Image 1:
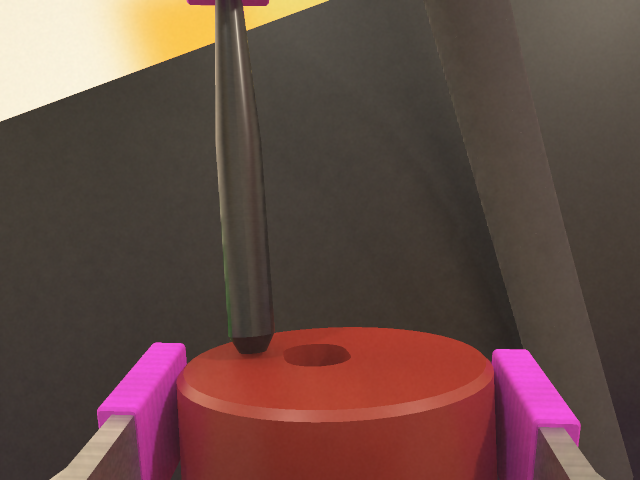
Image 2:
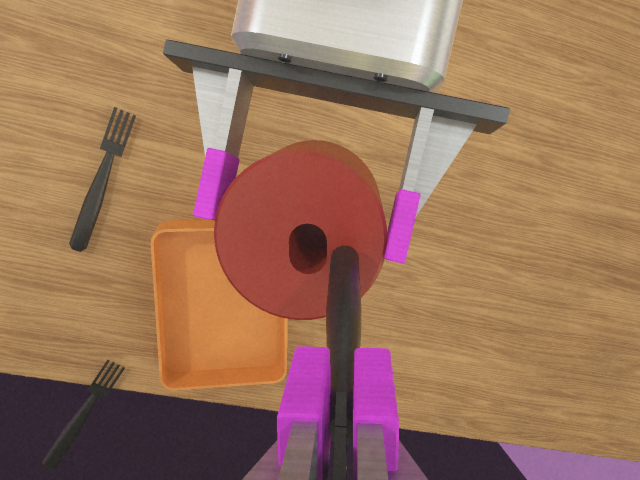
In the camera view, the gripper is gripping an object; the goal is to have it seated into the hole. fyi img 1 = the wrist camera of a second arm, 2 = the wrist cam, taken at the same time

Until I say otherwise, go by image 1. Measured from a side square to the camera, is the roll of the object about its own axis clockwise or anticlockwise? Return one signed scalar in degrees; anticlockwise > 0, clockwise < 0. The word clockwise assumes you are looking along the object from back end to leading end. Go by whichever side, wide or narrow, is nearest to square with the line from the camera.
0

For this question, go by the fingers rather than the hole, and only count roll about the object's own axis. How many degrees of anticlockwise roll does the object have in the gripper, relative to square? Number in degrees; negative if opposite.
0

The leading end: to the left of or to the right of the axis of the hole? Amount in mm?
Left, 14.0 mm

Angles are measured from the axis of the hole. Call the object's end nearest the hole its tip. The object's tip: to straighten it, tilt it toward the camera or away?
Away, by 5°.

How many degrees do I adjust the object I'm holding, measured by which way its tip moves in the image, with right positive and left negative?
-2°

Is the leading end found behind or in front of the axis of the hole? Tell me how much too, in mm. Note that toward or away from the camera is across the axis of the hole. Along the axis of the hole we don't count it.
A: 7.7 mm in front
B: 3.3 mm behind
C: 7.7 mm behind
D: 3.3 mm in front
B

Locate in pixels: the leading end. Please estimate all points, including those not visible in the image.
(252, 350)

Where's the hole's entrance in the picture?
(316, 354)

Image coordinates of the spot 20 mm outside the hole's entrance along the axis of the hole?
(312, 263)

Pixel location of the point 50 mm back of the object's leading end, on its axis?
(237, 130)

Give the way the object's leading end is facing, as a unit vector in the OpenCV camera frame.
[0.08, 1.00, -0.05]

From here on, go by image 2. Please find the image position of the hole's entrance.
(307, 249)

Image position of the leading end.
(344, 261)

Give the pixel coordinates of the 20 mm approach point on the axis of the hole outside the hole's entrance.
(302, 264)

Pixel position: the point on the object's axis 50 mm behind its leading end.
(343, 326)

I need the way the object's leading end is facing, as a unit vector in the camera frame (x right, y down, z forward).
[0.06, -0.32, 0.94]

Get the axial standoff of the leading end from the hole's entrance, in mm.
0.9 mm

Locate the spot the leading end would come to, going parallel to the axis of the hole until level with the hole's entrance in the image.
(344, 260)

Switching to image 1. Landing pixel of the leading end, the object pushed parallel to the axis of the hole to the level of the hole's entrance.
(253, 354)

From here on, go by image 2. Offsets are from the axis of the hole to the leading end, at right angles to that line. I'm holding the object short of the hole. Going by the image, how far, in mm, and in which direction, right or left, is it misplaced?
14.3 mm, right

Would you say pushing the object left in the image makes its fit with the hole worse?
No
